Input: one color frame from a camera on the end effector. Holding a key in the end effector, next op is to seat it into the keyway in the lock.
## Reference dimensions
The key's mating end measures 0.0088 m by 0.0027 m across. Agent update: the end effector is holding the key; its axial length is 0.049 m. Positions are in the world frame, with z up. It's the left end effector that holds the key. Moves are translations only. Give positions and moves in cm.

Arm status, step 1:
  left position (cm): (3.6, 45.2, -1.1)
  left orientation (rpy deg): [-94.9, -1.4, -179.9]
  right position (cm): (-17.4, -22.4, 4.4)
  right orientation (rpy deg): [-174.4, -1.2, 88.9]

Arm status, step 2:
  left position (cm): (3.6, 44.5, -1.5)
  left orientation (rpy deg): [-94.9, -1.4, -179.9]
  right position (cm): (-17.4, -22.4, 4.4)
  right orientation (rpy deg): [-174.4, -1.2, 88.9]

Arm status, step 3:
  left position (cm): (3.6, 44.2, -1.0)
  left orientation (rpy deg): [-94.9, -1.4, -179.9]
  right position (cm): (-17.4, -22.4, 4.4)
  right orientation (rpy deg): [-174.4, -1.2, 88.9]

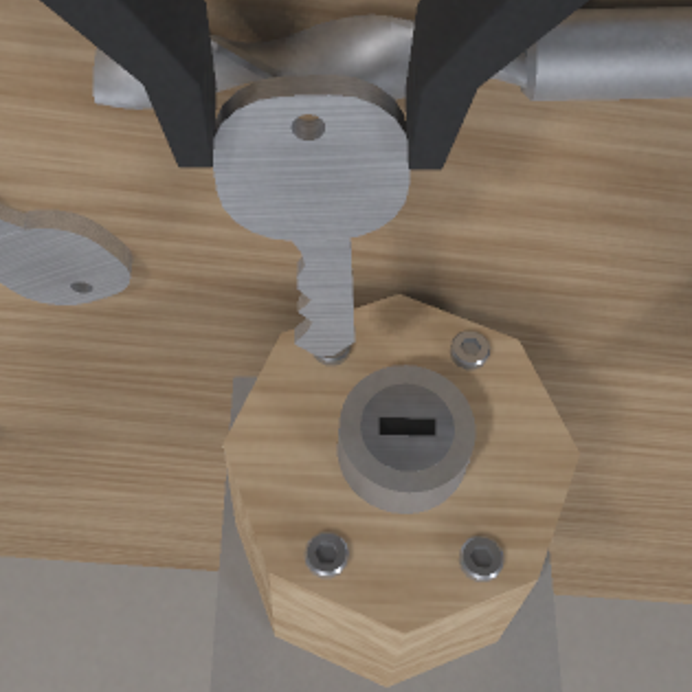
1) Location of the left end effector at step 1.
(3.6, 45.2, -1.1)
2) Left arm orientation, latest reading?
[-94.9, -1.4, -179.9]
